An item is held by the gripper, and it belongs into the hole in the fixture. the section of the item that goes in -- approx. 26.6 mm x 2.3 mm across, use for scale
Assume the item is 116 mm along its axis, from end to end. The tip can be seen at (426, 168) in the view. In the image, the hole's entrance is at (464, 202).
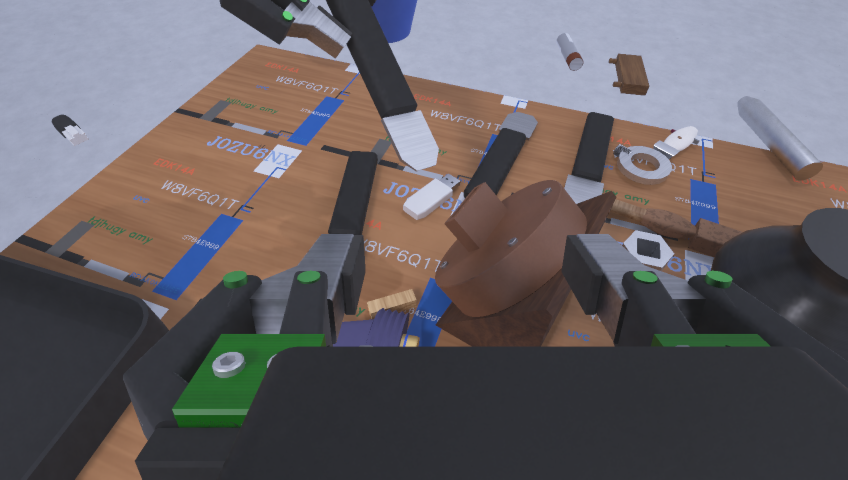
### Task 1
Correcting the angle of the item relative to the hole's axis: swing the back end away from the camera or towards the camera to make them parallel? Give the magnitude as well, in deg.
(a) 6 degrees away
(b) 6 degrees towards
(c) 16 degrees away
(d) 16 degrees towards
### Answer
d

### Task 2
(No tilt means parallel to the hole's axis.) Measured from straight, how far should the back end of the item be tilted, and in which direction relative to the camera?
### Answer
16°, toward the camera

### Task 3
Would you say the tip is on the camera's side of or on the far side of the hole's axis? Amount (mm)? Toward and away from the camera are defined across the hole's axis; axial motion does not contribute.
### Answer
Can't tell exactly from this view: probably between 5.0 mm to the camera's side and 7.0 mm to the far side. I'd look again from closer, or from another side.

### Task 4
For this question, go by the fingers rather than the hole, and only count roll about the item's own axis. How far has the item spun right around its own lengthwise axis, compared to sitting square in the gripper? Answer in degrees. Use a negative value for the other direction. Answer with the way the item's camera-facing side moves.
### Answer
1

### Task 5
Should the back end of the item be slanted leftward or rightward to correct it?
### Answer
It should be slanted leftward.
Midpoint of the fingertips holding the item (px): (363, 19)
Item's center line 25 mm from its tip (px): (406, 126)
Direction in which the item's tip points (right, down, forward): [0.42, 0.91, -0.03]
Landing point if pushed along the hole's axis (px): (459, 207)
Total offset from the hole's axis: 4.6 mm
